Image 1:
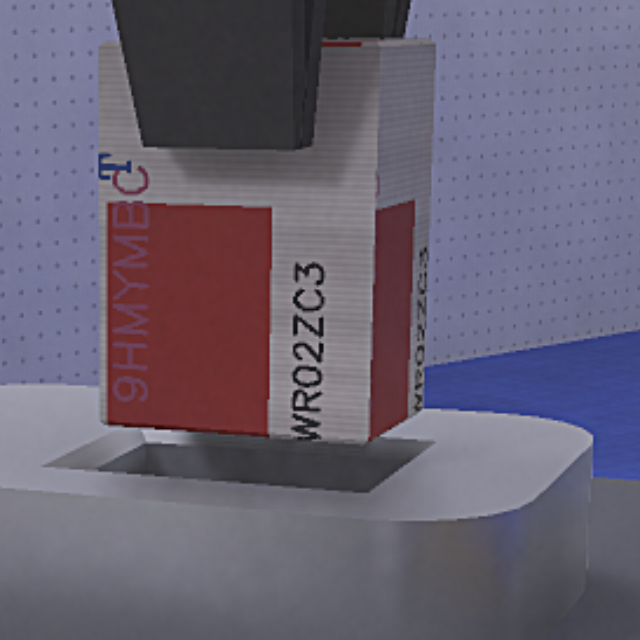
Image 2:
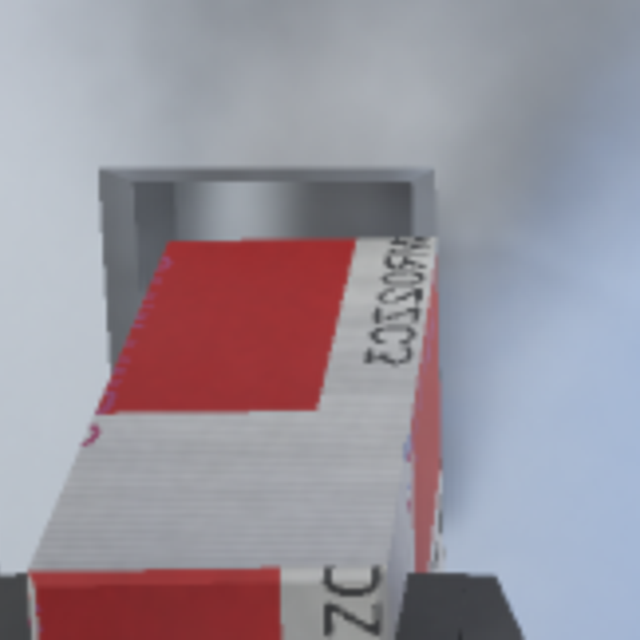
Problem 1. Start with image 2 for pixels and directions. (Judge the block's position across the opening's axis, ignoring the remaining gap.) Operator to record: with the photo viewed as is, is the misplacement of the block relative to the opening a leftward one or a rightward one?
Rightward
